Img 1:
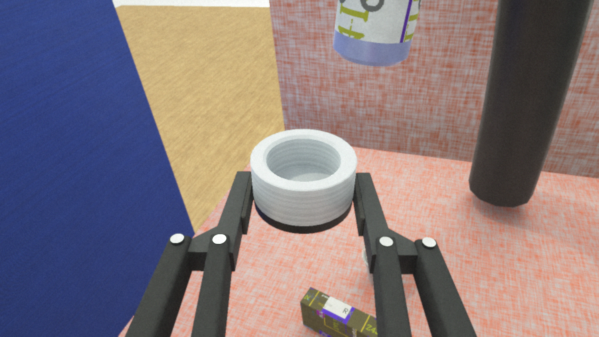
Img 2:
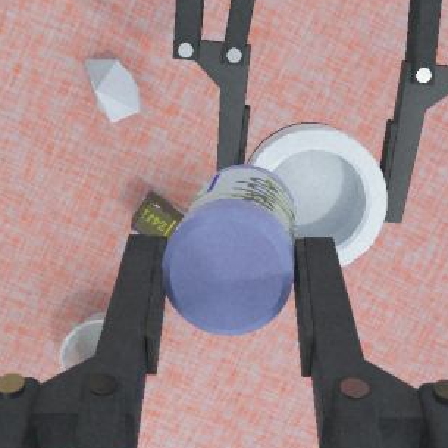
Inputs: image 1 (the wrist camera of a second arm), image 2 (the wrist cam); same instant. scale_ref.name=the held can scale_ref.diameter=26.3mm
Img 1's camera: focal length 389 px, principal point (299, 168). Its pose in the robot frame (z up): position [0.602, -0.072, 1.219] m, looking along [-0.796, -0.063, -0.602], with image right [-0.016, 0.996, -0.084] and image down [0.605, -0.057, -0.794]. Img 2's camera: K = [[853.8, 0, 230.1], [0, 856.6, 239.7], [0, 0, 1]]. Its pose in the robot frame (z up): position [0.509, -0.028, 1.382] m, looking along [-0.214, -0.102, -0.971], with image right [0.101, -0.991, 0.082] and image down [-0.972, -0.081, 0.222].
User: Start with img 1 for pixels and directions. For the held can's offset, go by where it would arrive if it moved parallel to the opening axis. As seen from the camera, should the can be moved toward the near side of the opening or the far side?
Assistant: far

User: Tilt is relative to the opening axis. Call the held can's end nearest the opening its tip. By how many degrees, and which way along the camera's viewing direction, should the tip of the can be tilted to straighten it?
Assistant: 3° away from the camera

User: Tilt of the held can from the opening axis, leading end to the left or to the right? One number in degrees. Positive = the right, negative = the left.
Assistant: -4

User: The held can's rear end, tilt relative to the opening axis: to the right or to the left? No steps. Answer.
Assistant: Right
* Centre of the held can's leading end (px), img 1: (369, 55)
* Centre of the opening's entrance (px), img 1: (303, 156)
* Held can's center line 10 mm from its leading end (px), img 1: (374, 25)
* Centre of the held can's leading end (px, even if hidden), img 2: (245, 213)
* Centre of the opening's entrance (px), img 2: (314, 202)
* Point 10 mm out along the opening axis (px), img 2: (317, 208)
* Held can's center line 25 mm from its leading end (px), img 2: (237, 237)
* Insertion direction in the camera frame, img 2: [0.01, -0.22, 0.98]
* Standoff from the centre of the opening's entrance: 45.6 mm
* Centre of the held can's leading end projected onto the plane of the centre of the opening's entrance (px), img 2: (243, 185)
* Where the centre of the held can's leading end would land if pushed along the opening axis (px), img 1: (357, 160)

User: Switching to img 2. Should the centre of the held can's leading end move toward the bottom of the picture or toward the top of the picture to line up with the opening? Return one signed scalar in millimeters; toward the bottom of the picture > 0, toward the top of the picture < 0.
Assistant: 5.3

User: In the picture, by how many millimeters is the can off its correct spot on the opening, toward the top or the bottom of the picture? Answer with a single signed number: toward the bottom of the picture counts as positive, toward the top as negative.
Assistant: -5.3 mm
